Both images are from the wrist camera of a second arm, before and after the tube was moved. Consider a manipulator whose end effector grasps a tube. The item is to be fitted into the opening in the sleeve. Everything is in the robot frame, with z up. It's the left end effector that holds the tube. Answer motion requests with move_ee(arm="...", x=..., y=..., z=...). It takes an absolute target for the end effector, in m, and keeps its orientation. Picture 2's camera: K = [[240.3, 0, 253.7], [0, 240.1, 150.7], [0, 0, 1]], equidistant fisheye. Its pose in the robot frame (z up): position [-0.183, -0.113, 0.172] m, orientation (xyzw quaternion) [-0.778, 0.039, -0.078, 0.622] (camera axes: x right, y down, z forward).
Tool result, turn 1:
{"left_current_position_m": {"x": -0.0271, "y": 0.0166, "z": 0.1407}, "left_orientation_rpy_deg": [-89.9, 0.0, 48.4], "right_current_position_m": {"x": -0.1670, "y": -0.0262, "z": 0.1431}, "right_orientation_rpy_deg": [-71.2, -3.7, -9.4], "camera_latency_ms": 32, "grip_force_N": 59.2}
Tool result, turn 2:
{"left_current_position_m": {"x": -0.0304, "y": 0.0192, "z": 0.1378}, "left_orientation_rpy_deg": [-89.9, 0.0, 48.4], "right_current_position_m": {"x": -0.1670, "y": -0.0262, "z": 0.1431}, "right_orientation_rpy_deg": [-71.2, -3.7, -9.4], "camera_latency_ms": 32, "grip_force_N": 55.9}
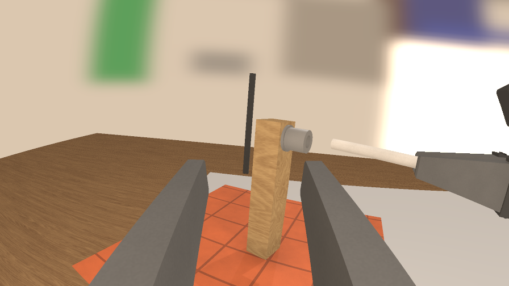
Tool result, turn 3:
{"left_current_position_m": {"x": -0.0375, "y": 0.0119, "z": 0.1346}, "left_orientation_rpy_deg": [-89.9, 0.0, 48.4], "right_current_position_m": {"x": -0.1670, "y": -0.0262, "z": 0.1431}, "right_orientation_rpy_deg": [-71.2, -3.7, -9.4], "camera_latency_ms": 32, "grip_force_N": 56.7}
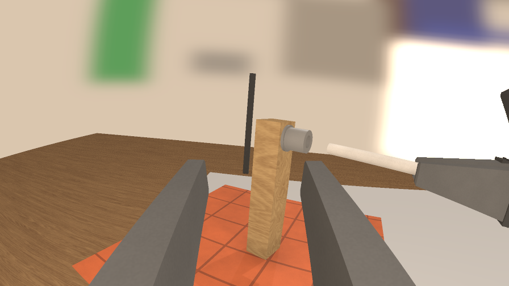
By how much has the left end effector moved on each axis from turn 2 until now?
{"x": -0.0071, "y": -0.0073, "z": -0.0032}
